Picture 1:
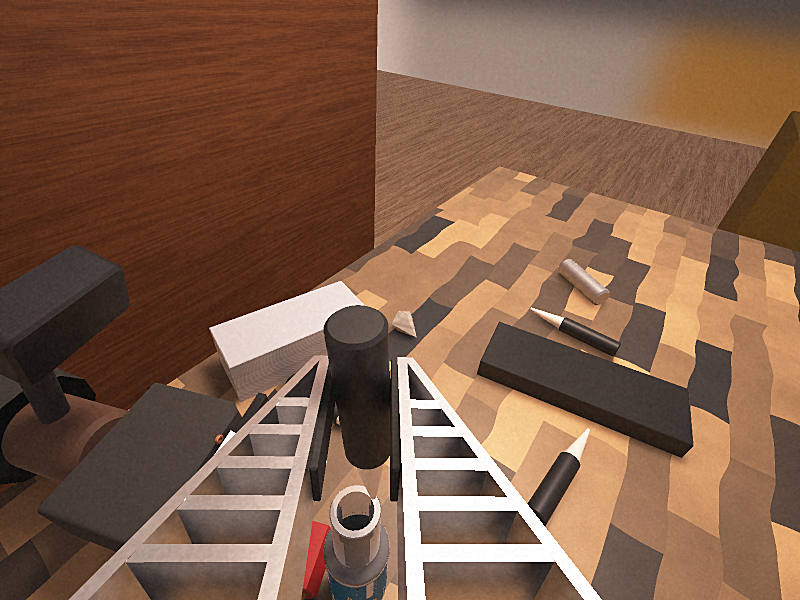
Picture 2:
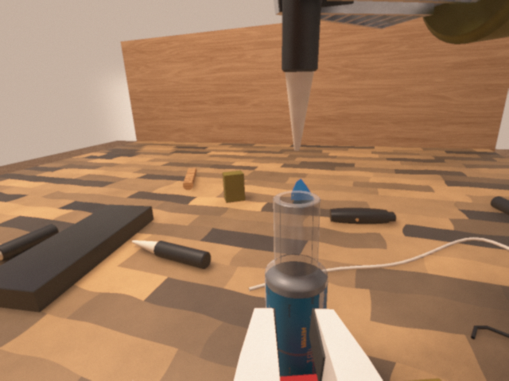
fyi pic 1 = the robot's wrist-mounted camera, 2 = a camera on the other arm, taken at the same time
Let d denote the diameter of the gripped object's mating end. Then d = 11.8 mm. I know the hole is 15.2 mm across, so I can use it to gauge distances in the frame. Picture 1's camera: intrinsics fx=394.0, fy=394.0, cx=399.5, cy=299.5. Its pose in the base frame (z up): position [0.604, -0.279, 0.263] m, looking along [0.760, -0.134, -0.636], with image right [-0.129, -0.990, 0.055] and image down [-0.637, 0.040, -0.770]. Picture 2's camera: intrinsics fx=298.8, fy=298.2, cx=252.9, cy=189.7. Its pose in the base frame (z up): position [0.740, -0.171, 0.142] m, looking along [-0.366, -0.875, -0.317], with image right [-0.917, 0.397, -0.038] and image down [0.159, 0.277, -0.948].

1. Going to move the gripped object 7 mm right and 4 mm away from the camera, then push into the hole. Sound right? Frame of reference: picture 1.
Not yet. That move goes the wrong way. Tilt the gripped object's back end 3° right, pivoting on its tip. Move the gripped object 7 mm left and 4 mm away from the camera. Then guide it straight in.
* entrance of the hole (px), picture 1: (355, 510)
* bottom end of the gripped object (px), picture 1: (373, 496)
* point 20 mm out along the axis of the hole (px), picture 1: (354, 487)
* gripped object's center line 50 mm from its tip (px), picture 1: (365, 416)
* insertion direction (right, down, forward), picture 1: [-0.05, 0.77, 0.64]
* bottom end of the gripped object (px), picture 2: (296, 150)
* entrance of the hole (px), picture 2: (296, 197)
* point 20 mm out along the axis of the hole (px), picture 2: (296, 154)
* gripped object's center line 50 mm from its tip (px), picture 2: (301, 24)
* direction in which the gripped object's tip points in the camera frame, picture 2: [0.02, 0.93, 0.37]
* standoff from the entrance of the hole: 20 mm
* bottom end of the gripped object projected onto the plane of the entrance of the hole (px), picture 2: (296, 192)
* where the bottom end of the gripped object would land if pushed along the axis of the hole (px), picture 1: (372, 519)
